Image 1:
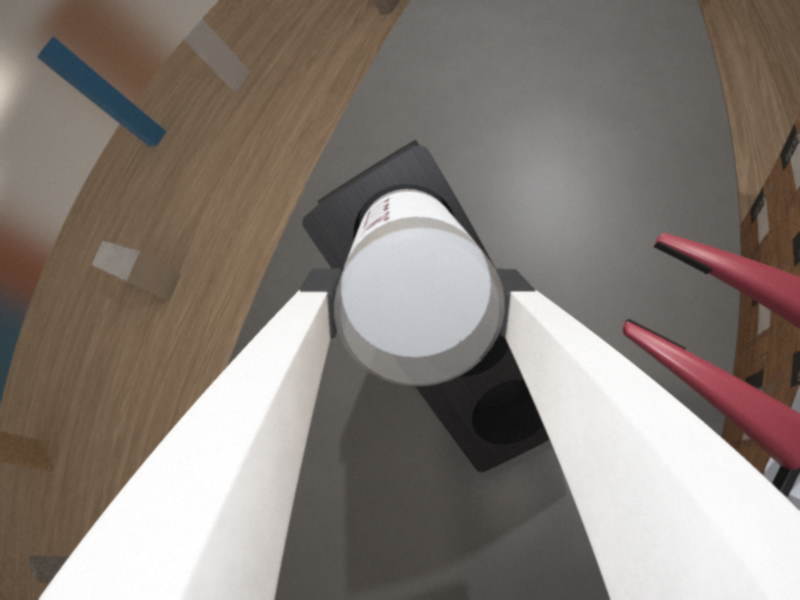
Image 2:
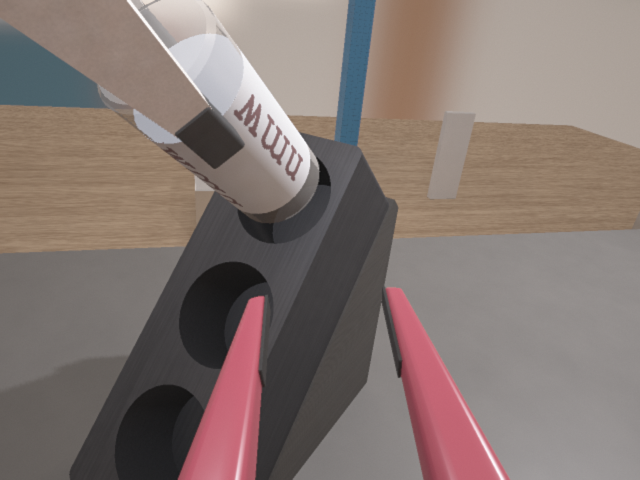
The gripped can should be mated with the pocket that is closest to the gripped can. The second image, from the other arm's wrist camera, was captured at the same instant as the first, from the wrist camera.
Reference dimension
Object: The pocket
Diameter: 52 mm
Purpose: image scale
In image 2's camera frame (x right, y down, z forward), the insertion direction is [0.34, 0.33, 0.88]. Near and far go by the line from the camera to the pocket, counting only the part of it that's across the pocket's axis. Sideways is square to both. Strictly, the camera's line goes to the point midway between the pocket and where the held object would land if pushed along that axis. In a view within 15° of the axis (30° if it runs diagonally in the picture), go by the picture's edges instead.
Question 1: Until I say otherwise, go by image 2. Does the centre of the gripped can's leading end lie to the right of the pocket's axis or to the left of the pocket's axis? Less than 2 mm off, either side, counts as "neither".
right
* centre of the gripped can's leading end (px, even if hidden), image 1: (407, 235)
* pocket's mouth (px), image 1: (405, 236)
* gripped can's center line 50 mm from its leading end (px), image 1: (412, 266)
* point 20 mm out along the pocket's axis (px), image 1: (407, 246)
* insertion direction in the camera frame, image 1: [-0.01, -0.37, 0.93]
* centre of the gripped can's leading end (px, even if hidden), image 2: (278, 182)
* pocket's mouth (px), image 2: (282, 195)
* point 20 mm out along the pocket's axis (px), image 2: (264, 177)
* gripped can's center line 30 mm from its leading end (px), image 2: (248, 151)
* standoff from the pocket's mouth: 10.5 mm
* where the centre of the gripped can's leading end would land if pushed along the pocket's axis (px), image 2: (287, 191)
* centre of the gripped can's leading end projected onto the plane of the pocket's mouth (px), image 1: (406, 230)
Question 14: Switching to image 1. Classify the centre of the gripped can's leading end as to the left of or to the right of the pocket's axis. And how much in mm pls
right, 0.1 mm
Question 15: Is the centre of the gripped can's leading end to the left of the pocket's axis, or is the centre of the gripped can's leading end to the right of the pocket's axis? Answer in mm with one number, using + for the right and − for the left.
0.1
